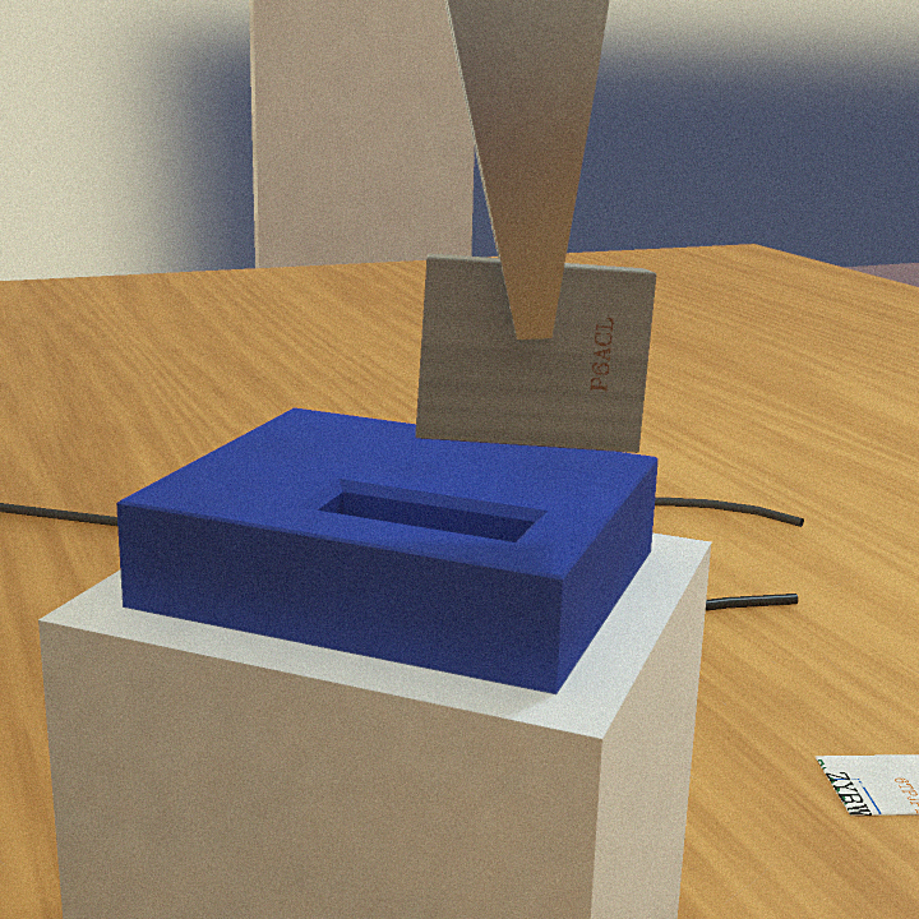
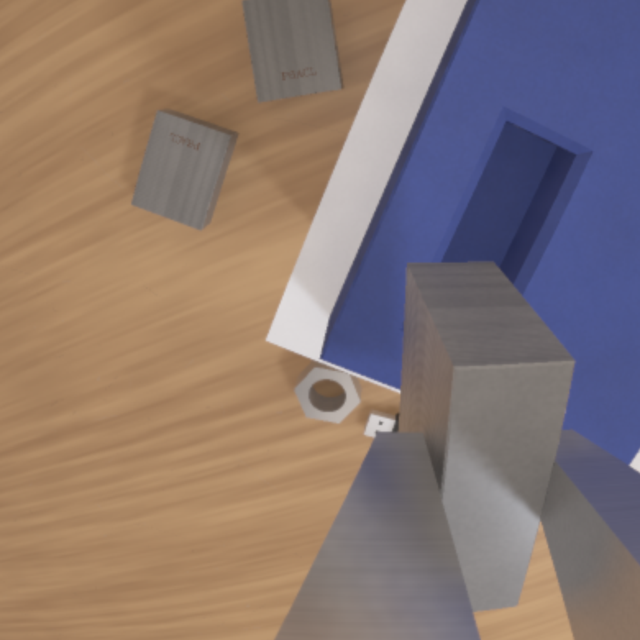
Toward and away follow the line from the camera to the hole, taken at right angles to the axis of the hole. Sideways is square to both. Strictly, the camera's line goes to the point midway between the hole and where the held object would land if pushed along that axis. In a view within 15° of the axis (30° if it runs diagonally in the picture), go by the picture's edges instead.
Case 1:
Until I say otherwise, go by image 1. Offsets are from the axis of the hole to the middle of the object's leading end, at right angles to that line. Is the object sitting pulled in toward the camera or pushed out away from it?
Pulled in toward the camera, 10.0 mm.

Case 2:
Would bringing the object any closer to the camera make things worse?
Yes

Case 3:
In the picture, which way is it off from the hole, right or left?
right

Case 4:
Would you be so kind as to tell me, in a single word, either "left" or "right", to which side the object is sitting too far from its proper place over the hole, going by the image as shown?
right

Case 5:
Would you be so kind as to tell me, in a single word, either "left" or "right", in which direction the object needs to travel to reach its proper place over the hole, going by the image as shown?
left

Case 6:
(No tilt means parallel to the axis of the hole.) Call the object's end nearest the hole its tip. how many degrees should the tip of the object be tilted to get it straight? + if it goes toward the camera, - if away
-7°

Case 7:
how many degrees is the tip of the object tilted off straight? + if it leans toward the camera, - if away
+7°

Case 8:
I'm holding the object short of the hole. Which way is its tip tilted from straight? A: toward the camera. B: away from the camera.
A

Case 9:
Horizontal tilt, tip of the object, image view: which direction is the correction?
Right

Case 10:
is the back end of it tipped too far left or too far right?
right

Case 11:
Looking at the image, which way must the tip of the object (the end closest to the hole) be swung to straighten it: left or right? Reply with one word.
right
